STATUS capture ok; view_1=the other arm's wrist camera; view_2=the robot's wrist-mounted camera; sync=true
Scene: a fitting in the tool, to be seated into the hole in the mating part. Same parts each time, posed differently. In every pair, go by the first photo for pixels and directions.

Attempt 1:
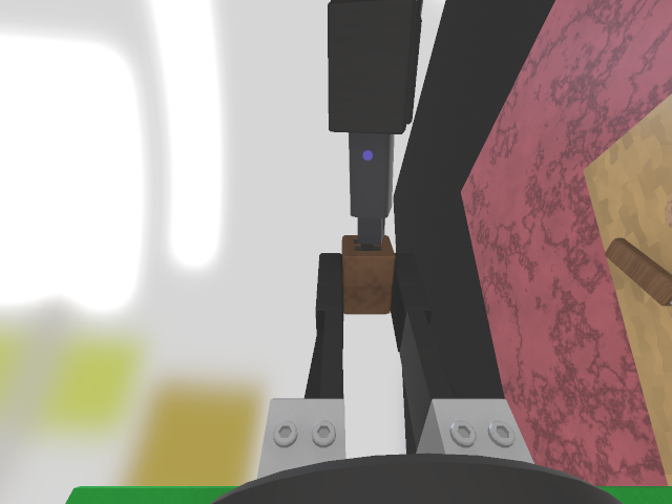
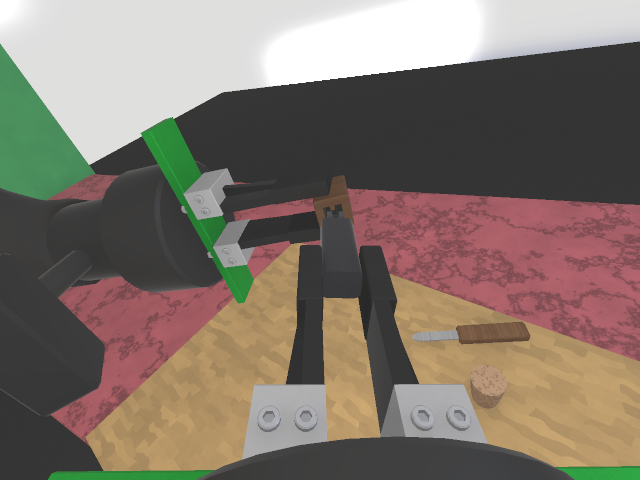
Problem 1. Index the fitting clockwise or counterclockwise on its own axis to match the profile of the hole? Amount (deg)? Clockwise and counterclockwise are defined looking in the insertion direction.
16° counterclockwise

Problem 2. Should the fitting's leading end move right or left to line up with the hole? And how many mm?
2 mm left

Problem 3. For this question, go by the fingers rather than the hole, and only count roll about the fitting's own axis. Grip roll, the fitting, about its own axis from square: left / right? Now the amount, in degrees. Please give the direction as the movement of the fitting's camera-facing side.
0°
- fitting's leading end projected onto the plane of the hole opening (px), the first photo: (371, 245)

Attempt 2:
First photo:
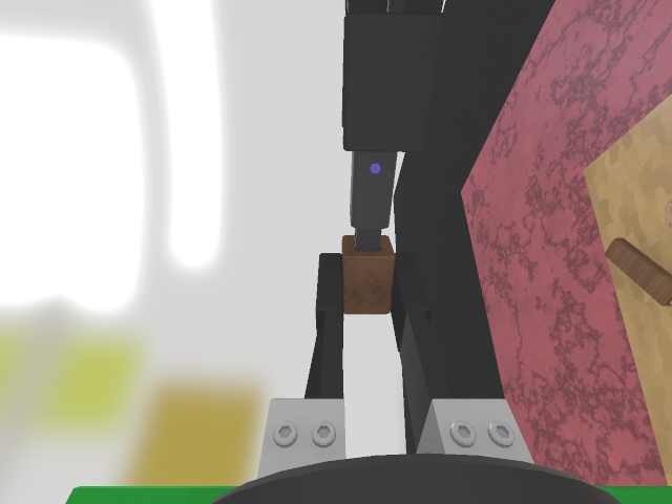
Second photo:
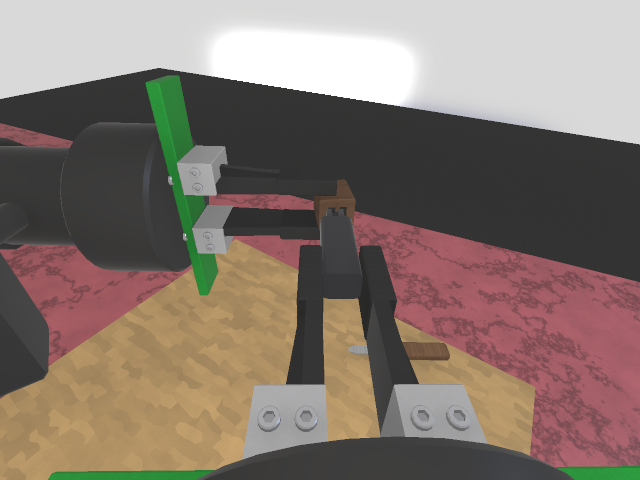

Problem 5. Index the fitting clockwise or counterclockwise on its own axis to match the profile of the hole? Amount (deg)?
0°

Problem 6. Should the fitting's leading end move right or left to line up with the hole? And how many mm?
0 mm

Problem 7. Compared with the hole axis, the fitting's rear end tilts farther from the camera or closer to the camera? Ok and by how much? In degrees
7° closer

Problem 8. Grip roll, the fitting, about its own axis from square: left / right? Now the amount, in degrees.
0°
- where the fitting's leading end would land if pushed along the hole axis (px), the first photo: (366, 246)

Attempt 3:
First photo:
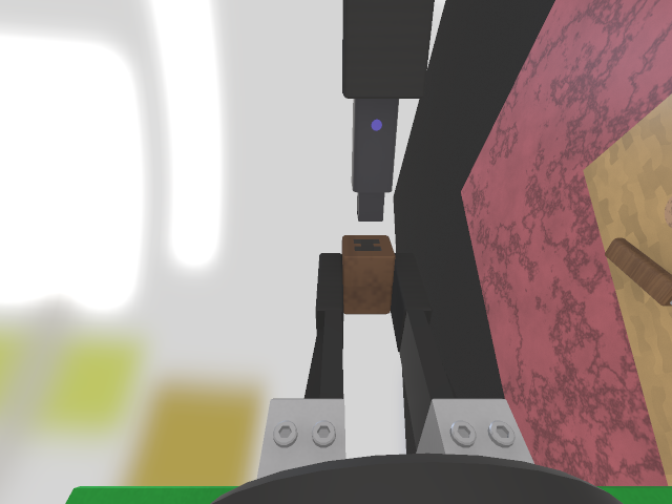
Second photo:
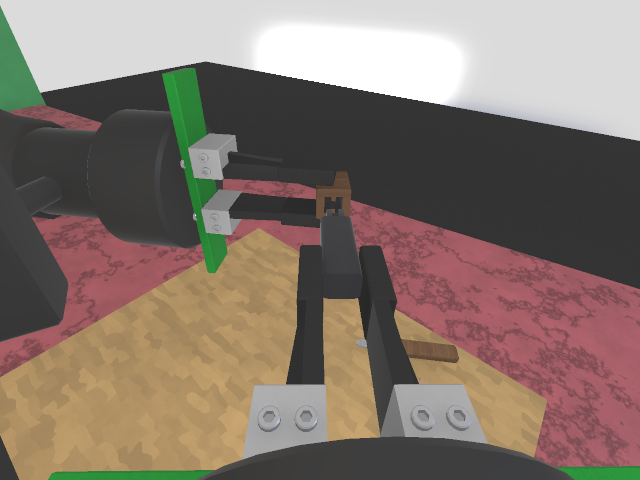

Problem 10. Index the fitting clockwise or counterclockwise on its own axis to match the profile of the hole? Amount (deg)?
0°

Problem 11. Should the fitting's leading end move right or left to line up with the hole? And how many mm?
0 mm

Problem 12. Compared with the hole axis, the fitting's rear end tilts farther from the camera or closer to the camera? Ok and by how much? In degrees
0°

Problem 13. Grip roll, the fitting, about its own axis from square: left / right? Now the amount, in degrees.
0°
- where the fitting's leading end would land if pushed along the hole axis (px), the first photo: (368, 245)

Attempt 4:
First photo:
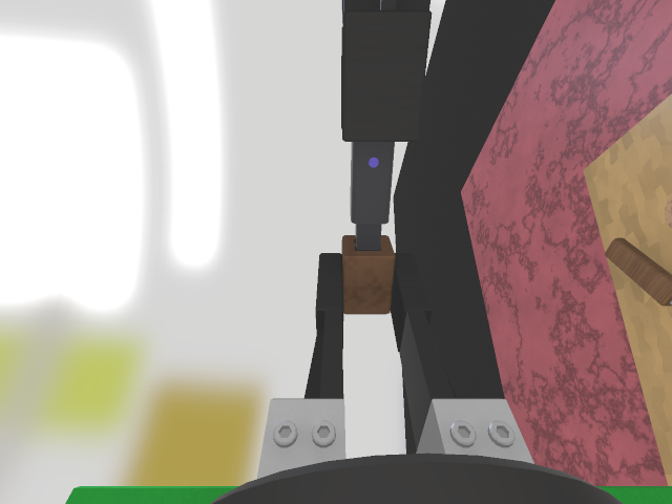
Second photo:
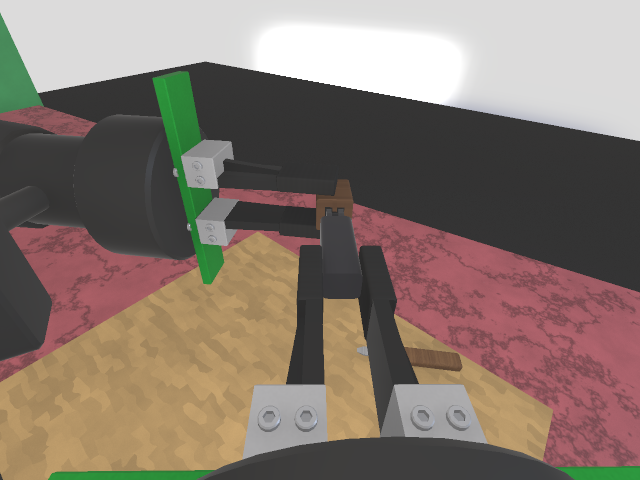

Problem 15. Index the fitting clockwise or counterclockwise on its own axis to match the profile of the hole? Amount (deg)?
0°

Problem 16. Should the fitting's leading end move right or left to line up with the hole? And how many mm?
0 mm

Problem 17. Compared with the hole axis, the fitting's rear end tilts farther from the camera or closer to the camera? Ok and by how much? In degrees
0°

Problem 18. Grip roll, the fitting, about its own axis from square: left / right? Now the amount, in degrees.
0°
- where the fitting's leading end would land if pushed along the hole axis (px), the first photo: (367, 245)

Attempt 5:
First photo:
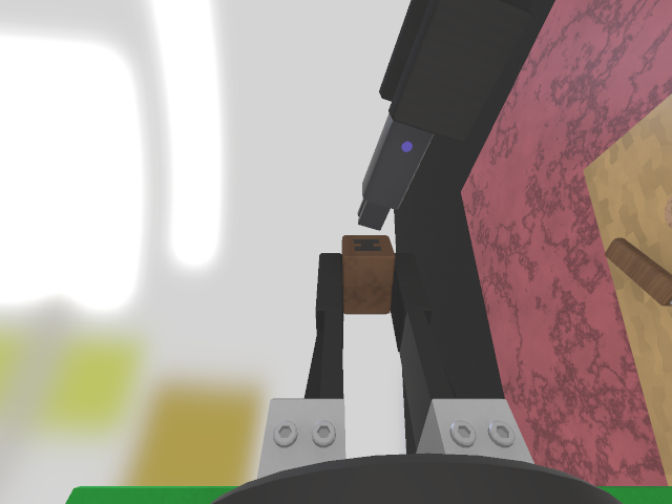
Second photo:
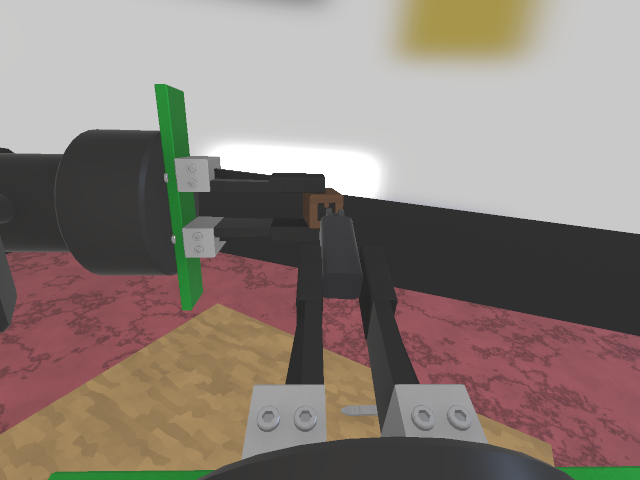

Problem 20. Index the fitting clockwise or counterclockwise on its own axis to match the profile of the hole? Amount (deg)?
1° counterclockwise

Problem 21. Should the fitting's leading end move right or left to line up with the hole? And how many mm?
0 mm

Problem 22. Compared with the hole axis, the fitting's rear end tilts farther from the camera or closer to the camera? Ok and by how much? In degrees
8° closer

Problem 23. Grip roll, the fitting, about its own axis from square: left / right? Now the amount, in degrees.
3° left
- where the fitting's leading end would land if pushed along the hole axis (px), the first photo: (367, 242)

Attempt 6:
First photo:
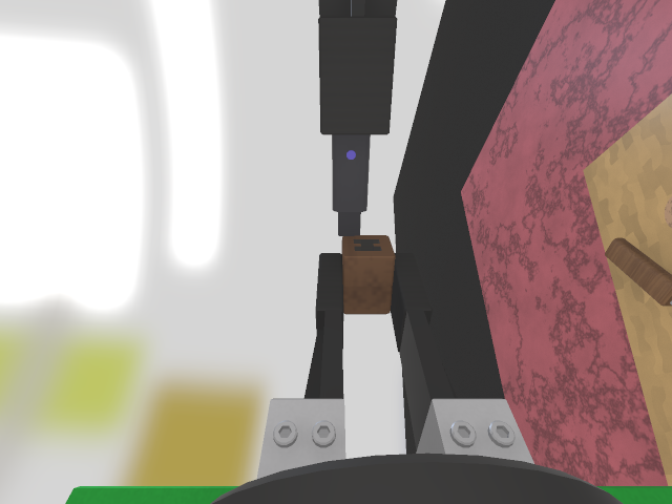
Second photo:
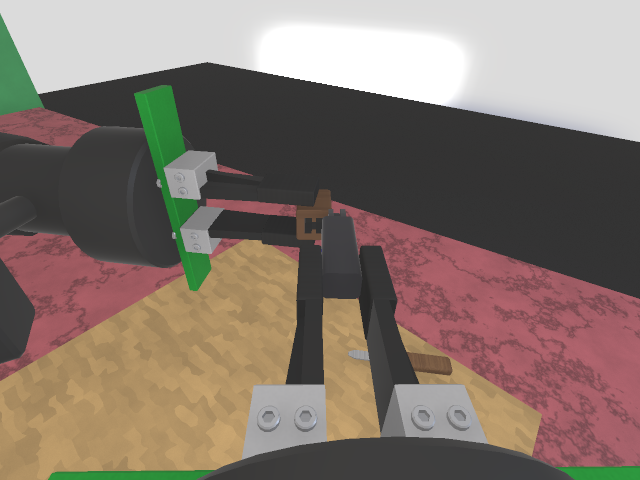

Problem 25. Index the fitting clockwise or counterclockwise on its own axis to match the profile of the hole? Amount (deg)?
0°

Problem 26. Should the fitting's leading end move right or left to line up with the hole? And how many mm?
7 mm right

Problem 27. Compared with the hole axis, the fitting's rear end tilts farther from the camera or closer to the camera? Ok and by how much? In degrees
1° closer

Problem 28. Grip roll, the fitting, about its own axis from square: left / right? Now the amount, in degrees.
0°
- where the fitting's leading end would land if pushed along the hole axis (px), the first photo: (348, 232)
